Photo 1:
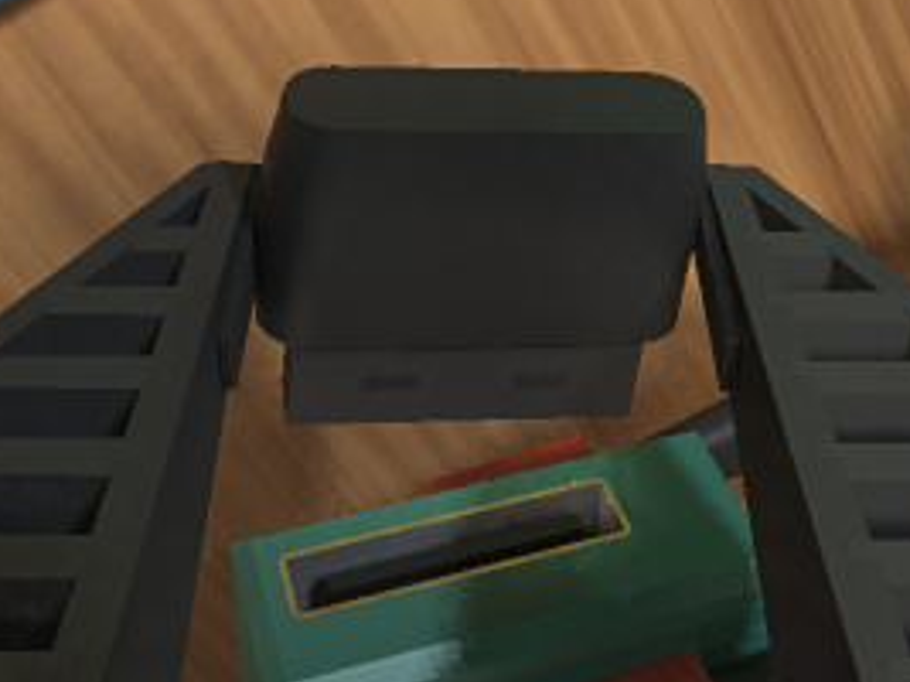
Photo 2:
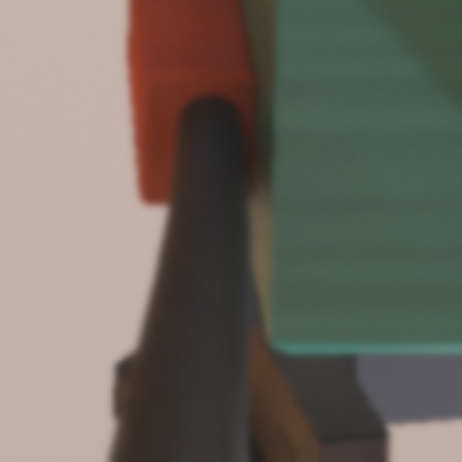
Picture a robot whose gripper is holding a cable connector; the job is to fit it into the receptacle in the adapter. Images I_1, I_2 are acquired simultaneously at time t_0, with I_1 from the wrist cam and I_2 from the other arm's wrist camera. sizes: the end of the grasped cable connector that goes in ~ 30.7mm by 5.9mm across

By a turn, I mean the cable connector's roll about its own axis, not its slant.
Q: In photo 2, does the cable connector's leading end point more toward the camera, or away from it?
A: toward
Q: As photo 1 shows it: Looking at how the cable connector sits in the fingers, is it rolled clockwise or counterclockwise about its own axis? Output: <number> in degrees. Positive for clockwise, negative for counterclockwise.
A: -9
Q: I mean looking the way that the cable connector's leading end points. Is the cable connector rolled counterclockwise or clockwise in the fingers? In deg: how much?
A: counterclockwise, 9°
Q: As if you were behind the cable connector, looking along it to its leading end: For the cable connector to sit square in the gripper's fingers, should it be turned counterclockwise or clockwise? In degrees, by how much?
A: clockwise, 9°
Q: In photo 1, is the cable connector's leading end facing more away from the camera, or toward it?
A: away
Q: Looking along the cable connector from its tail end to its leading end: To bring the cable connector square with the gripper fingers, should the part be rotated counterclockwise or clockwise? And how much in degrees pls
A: clockwise, 9°
